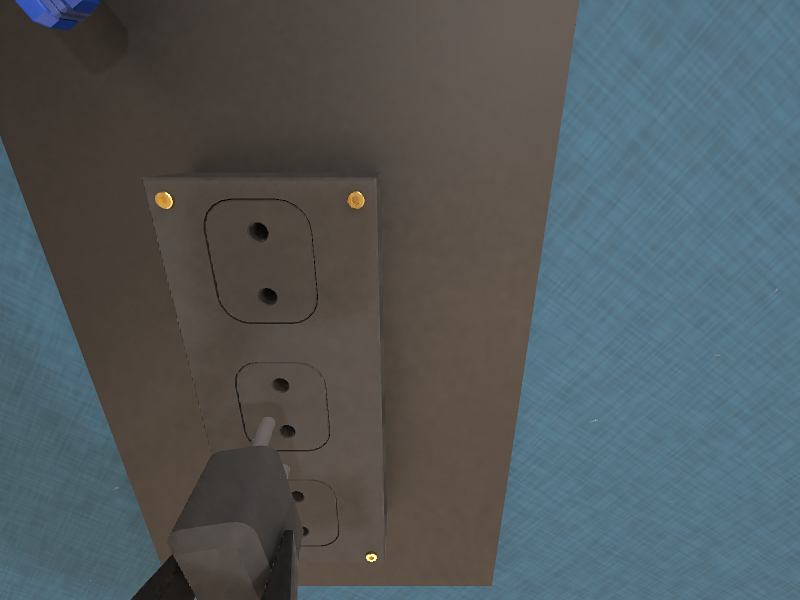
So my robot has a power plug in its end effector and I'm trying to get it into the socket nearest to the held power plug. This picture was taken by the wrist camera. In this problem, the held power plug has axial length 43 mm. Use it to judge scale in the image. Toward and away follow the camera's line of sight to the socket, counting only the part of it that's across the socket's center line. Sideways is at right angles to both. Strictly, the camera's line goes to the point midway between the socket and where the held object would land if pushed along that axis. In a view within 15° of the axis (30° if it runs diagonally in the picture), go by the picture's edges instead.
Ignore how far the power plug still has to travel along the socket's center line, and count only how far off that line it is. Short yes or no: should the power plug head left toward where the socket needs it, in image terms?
Yes
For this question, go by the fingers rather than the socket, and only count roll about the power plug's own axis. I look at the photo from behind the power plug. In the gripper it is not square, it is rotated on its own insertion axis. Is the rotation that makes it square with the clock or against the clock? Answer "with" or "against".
with
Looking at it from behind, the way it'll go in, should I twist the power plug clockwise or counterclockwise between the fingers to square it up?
clockwise
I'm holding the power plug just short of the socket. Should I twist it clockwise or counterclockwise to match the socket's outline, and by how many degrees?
Clockwise, 7 degrees.
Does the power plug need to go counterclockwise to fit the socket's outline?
No
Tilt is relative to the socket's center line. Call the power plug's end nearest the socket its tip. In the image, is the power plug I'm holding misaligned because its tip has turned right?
No
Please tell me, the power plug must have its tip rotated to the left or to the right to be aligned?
To the right.
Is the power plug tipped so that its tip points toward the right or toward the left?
Its tip points toward the left.
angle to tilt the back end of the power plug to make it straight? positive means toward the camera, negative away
-2°
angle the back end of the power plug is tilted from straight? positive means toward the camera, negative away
+2°
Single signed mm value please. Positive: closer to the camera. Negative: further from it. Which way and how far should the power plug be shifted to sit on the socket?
4.8
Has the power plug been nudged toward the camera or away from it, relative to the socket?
Away from it
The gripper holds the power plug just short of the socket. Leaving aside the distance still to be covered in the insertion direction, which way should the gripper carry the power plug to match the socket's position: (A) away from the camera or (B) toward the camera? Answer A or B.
B
